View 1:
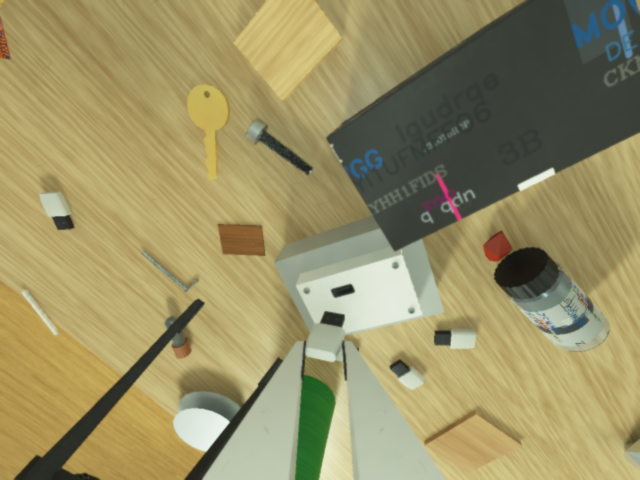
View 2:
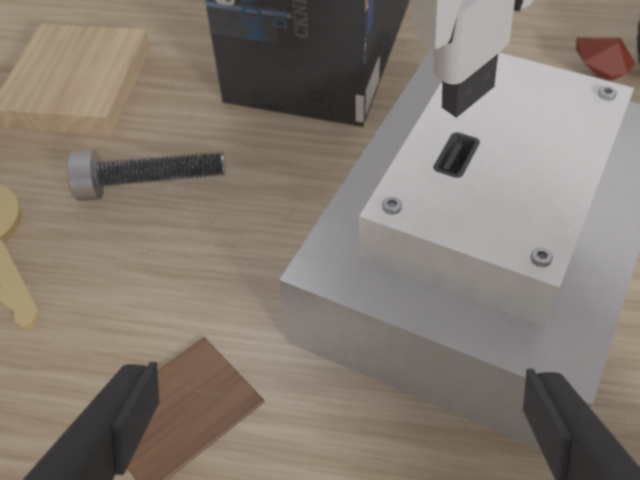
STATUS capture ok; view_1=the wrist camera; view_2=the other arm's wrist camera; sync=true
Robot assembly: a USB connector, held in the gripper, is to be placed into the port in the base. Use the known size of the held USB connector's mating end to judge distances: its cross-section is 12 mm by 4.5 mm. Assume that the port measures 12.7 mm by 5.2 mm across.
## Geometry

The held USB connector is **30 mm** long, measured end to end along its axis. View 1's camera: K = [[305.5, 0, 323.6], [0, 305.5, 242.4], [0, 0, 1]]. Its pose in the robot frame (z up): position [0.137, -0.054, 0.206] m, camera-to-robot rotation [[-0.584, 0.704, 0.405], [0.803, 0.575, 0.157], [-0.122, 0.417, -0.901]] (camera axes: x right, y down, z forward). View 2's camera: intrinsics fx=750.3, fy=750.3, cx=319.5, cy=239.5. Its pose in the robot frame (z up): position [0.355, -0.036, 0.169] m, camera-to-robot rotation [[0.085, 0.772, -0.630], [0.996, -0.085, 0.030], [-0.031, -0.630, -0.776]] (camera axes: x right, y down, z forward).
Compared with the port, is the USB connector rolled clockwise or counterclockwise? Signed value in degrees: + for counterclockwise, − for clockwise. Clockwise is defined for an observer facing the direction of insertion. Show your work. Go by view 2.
Across its leading end, its midline runs from [460, 92] to [476, 103]
Matched to the port, that would run from [458, 94] to [478, 100]
So it's rolled about 22° clockwise
So: -22

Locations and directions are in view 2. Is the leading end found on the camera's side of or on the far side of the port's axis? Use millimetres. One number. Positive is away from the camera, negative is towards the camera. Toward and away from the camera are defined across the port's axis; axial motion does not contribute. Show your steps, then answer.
View 2: leading end at [468, 97], port at [456, 154]
View 1: leading end at [334, 315], port at [342, 290]
Let g be the gap along the axis, d the offset away from view 2's camera, and s the offset to the right in view 2
s ≈ 0.5 mm
In view 2 it looks 12.2 mm out along the axis: 0.72 g + 0.69 d = 12.2
In view 1 it looks 14.4 mm out along the axis: 0.56 g - 0.54 d + 0.63 s = 14.4
Solving: g = 21.0 mm, d = -4.3 mm
So: -4.3

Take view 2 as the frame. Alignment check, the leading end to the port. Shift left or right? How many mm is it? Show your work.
Leading end at [468, 97], port at [456, 154]
Gap along the axis ≈ 21.1 mm
Pushed straight in, it lands at [457, 167]
Its miss has a component of 2.1 px right
Scale that way ≈ 4.3 px/mm
Offset = 2.1 / 4.3 = 0.5 mm
So: 0.5 mm left

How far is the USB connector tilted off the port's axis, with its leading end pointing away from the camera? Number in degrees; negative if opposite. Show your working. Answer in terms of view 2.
If it were straight, the USB connector would be seen about 50° from end-on
It's seen about 42° from end-on
Its back end leans 50 - 42 = 8° towards the camera, so its leading end points away from the camera
So: +8

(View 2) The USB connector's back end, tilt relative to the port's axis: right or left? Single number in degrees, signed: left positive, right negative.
+3

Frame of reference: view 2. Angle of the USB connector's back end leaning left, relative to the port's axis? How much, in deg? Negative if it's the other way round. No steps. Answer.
+3

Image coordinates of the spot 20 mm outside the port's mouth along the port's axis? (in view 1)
[340, 310]

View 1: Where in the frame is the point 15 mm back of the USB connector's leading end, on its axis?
[327, 333]

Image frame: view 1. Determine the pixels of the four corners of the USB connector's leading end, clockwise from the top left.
[324, 310], [345, 314], [344, 320], [324, 316]

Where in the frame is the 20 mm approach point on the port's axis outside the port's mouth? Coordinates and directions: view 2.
[467, 88]

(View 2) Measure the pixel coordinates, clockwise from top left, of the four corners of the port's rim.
[455, 134], [476, 140], [458, 175], [436, 168]

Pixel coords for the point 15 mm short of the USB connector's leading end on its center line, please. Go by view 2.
[471, 45]

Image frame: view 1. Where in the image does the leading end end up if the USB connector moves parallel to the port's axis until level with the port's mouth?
[337, 294]

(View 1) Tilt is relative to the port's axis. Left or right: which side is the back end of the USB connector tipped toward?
Left

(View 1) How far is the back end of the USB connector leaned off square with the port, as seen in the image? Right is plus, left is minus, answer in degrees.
-9°
